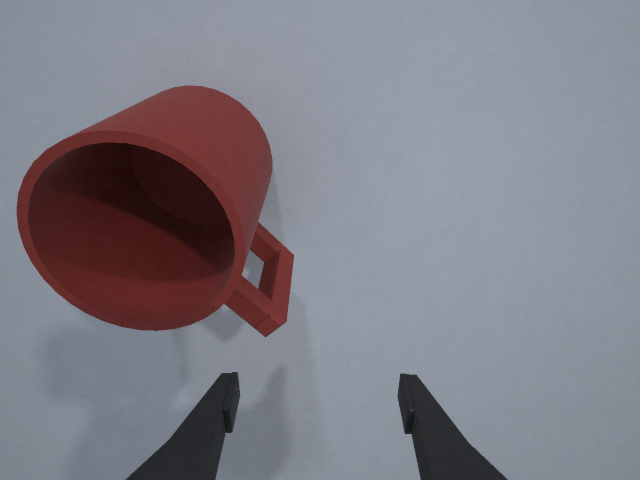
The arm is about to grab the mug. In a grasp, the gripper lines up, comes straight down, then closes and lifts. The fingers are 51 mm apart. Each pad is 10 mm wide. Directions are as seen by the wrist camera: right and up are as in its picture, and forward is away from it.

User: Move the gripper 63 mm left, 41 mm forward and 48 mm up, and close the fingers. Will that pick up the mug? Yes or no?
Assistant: No
